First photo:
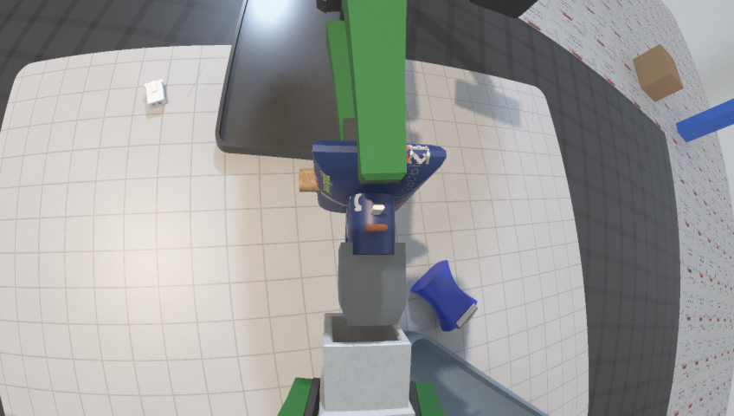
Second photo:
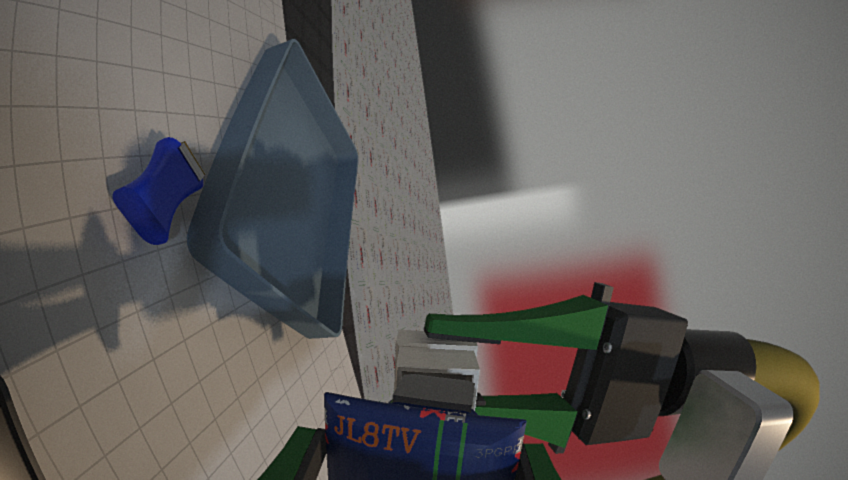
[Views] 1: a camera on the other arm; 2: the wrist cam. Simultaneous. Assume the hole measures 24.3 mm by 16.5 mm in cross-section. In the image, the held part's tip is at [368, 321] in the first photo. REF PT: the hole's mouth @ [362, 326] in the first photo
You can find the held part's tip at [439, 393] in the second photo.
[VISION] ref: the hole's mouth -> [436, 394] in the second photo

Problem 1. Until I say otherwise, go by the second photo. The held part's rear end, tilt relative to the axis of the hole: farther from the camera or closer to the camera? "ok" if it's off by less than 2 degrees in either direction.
ok
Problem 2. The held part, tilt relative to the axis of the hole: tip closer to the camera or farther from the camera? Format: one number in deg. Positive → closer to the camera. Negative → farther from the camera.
-1.4
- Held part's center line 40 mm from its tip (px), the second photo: [417, 459]
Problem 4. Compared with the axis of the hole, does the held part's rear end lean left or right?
Left
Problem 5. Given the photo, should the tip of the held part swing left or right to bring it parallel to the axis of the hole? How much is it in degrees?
Left, 9.9 degrees
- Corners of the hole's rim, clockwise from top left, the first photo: [331, 314], [384, 314], [400, 339], [332, 341]
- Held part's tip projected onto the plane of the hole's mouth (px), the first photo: [368, 327]
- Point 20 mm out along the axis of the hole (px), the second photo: [437, 424]
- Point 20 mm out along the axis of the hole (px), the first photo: [362, 255]
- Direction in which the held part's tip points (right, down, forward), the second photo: [0.16, -0.10, 0.98]
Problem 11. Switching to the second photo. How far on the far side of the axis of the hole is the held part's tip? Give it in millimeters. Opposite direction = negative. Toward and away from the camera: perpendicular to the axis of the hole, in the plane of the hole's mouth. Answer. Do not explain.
-1.6
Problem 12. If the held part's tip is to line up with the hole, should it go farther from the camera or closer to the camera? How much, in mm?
Farther, 1.6 mm
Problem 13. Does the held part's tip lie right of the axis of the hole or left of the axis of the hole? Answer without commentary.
Right
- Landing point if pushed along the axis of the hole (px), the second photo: [439, 390]
